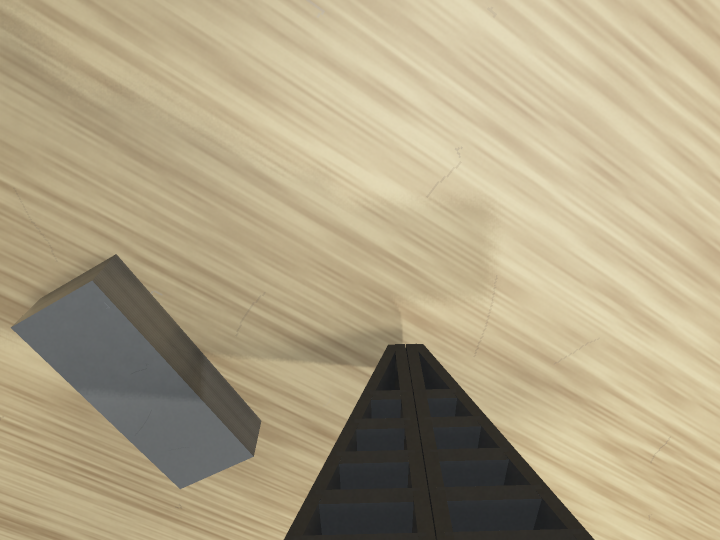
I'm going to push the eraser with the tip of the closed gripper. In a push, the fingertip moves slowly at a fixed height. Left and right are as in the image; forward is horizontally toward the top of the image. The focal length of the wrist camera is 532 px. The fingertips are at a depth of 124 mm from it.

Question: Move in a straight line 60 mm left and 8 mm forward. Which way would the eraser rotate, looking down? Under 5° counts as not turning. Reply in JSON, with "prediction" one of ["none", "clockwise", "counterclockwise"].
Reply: {"prediction": "counterclockwise"}
